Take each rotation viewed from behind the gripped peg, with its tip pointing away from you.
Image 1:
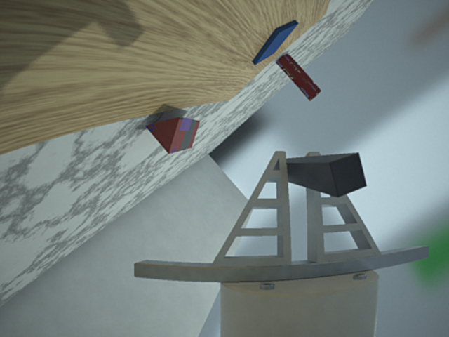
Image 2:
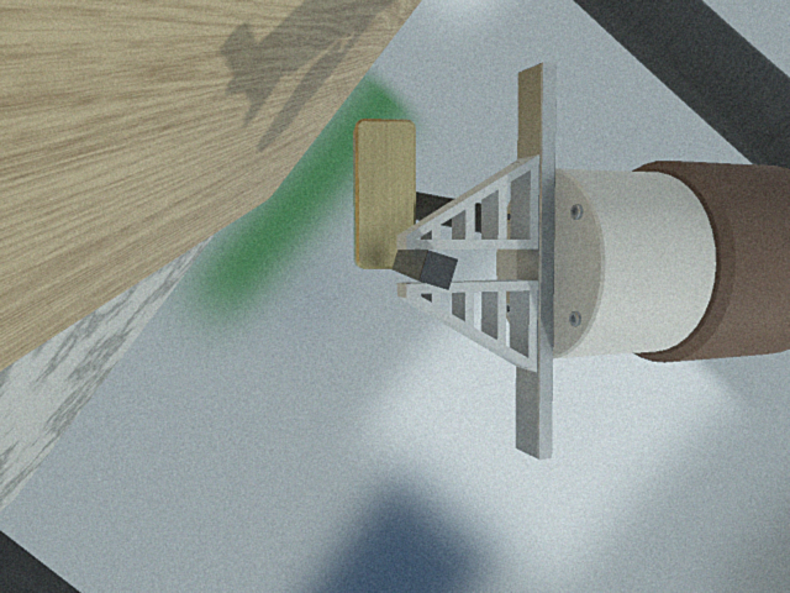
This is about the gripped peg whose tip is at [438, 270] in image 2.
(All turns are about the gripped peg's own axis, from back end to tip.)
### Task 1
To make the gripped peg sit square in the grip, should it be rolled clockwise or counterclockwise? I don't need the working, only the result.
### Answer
Clockwise
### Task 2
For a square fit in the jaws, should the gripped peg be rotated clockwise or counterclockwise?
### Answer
Clockwise
